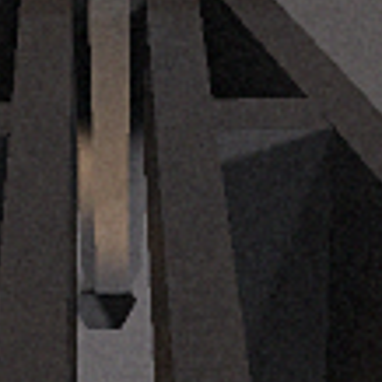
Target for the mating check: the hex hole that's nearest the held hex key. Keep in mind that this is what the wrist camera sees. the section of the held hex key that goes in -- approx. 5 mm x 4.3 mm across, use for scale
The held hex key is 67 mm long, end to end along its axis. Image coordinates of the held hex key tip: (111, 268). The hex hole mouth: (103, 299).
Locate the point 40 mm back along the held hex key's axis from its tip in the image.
(109, 38)
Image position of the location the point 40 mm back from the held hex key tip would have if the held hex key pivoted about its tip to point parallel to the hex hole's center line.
(180, 52)
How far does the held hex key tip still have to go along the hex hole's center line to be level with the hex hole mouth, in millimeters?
7 mm
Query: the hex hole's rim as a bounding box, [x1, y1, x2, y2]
[71, 270, 135, 329]
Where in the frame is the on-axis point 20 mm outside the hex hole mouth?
(131, 211)
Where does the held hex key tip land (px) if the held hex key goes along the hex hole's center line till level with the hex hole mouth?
(102, 298)
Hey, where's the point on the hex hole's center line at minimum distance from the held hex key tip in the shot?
(113, 270)
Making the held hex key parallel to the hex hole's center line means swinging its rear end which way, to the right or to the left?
right
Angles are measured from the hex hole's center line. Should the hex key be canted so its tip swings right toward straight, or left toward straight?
Left
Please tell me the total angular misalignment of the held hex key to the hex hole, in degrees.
7°
